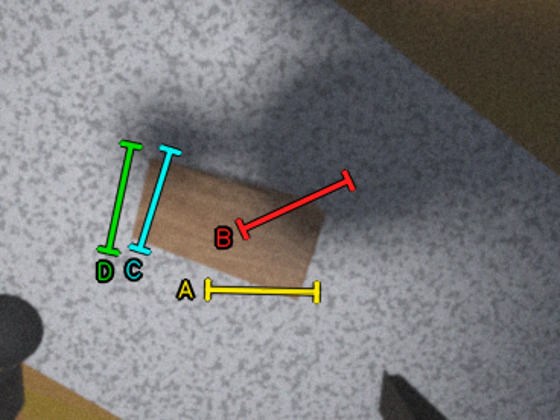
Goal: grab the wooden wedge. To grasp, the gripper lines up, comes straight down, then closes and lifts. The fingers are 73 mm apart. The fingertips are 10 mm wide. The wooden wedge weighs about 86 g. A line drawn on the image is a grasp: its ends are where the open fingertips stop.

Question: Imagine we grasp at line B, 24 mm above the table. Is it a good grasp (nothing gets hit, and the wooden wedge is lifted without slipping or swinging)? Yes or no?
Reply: No
